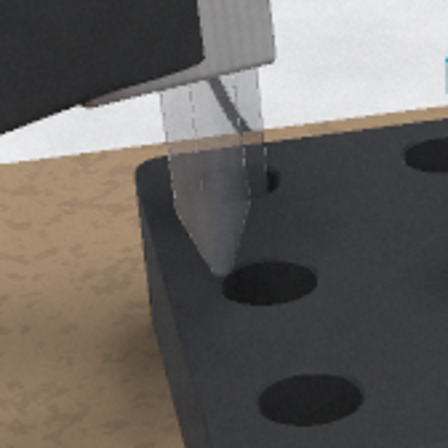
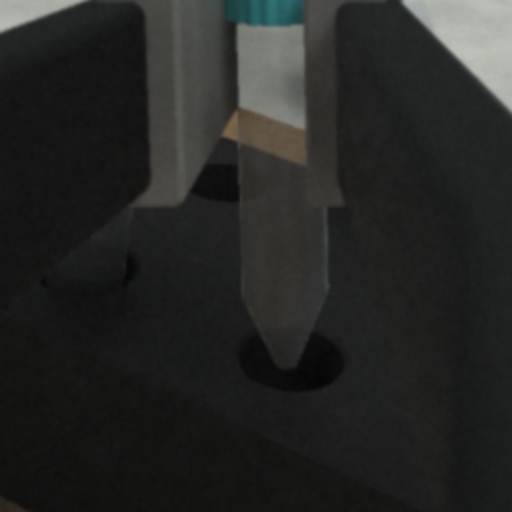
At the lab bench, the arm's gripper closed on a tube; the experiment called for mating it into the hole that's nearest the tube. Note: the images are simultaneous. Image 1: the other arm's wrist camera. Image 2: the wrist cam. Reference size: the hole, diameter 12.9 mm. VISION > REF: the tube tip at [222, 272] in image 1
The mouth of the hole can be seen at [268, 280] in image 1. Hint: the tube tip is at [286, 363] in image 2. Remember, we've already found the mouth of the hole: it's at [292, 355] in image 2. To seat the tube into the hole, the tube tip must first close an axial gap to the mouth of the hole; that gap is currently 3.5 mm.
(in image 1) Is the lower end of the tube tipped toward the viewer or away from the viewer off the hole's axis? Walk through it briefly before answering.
Lower end at [222, 272]
20 mm back along its center line: [201, 121]
If it were straight, that would be at [207, 129]
The difference has a component of 11.1 px away from the viewer
At about 3.25 px/mm, that's 11.1 / 3.25 = 3.4 mm
Its top leans asin(3.4 / 20) = 10° that way, so its lower end points toward the viewer
Answer: Toward
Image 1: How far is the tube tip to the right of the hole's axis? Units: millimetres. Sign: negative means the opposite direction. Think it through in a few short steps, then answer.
Lower end at [222, 272], hole at [268, 280]
Gap along the axis ≈ 3.5 mm
Pushed straight in, it lands at [224, 296]
Its miss has a component of 45.5 px to the left
Scale that way ≈ 7.58 px/mm
Offset = 45.5 / 7.58 = 6.0 mm
Answer: -6.0
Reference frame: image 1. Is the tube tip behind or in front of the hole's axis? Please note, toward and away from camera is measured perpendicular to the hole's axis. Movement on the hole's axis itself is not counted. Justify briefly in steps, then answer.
Image 1: lower end at [222, 272], hole at [268, 280]
Image 2: lower end at [286, 363], hole at [292, 355]
Let g be the gap along the axis, d the offset away from image 1's camera, and s the offset to the right in image 1
s ≈ -6.0 mm
In image 1 it looks 1.6 mm out along the axis: 0.89 g + 0.46 d = 1.6
In image 2 it looks -0.5 mm across the axis (right is positive): -0.84 d + 0.54 s = -0.5
Solving: g = 3.5 mm, d = -3.3 mm
Answer: In front
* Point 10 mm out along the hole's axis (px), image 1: [262, 212]
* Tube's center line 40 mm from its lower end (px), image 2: [279, 25]
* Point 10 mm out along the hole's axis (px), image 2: [303, 280]
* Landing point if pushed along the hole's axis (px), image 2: [282, 390]
